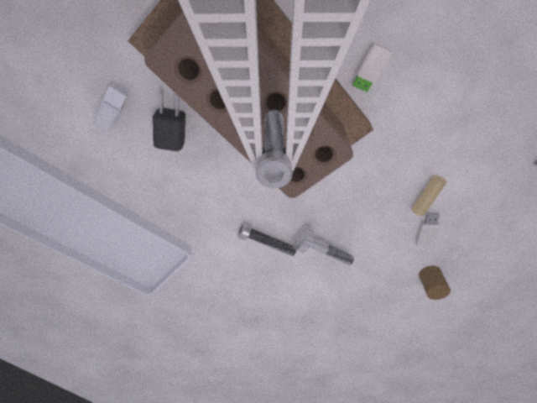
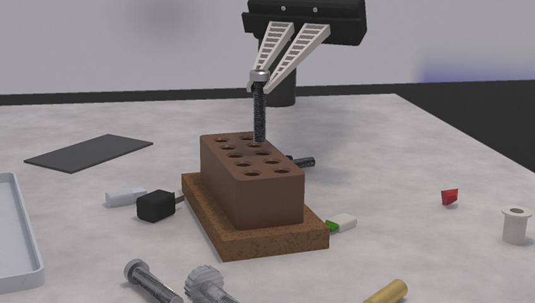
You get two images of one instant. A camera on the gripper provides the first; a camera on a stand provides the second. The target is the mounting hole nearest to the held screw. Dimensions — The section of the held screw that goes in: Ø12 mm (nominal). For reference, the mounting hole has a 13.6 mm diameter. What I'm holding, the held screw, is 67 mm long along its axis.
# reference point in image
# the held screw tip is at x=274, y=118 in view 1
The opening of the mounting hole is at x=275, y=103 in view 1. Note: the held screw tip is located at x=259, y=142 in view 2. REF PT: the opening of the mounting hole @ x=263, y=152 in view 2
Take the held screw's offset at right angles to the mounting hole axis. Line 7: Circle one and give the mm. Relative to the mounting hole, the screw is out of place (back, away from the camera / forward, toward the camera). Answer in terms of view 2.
Forward, toward the camera, 4 mm
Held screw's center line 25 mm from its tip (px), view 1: x=274, y=136
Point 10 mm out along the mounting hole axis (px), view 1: x=276, y=109
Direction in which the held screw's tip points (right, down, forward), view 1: [0.01, -0.61, 0.79]
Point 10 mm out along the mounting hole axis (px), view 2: x=263, y=142
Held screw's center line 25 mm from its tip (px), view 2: x=259, y=115
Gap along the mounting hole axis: 12 mm
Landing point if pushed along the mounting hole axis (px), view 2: x=259, y=154
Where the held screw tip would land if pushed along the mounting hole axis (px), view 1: x=274, y=111
